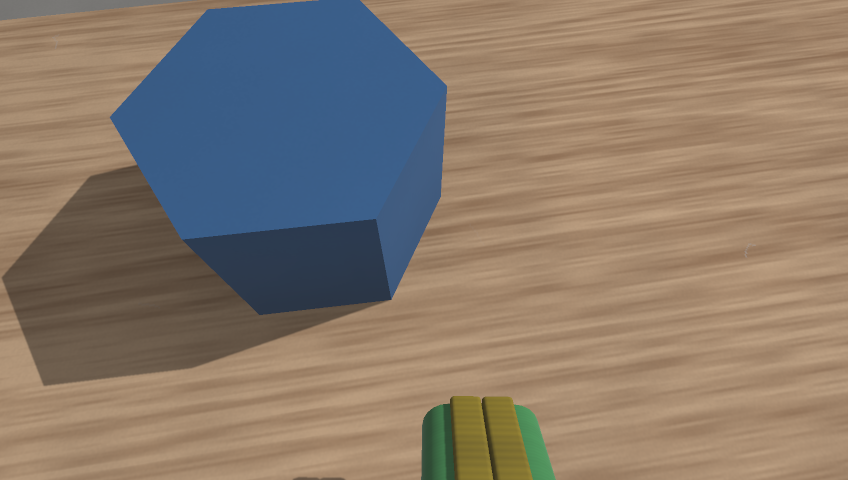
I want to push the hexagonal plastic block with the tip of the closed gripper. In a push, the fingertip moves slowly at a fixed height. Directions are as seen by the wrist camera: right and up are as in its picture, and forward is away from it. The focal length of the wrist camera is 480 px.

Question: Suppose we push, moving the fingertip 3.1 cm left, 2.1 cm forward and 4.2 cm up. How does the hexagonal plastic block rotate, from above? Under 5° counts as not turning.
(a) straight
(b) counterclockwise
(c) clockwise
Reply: a

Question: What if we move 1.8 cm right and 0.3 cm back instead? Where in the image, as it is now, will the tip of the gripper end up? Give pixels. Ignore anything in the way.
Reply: (577, 458)
